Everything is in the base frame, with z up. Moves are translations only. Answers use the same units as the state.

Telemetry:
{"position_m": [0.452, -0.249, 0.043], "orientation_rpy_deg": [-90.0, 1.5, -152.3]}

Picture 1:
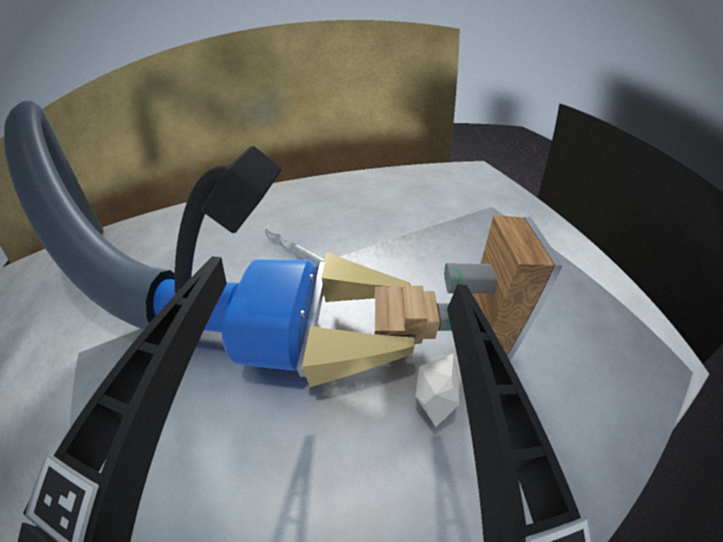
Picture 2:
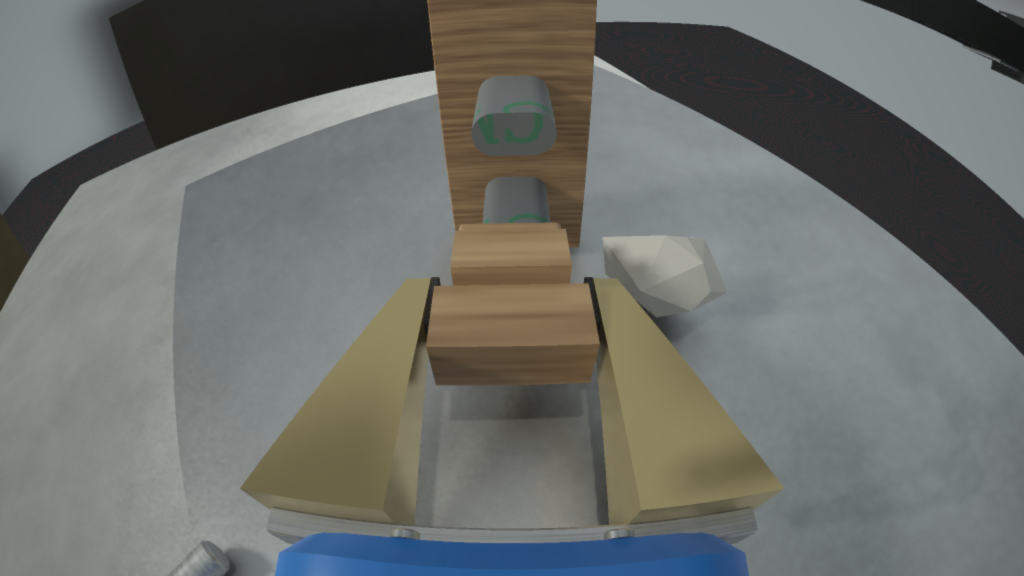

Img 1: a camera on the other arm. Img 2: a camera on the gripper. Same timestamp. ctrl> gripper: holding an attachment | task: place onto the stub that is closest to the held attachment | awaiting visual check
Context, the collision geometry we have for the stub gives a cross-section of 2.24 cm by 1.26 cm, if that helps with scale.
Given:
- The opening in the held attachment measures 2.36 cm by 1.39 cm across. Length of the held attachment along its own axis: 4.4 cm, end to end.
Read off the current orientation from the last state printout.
[-90.0, 1.5, -152.3]
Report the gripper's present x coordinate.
0.452
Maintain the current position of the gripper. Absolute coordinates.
[0.452, -0.249, 0.043]
